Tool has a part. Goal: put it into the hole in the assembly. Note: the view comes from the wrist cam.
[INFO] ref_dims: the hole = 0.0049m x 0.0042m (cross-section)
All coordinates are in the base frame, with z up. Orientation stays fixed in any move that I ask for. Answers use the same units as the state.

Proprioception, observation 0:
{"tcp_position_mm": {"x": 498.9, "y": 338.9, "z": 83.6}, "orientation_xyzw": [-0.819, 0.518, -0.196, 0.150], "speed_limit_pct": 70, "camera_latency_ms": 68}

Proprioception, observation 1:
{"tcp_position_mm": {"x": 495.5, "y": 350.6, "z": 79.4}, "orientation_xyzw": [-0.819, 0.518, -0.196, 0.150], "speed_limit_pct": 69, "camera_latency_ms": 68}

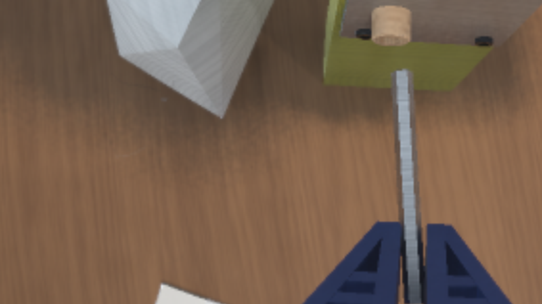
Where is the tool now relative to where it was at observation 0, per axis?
{"x": -3.4, "y": 11.7, "z": -4.2}

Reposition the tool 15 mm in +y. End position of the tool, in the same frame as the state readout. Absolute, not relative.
{"x": 495.5, "y": 365.6, "z": 79.4}
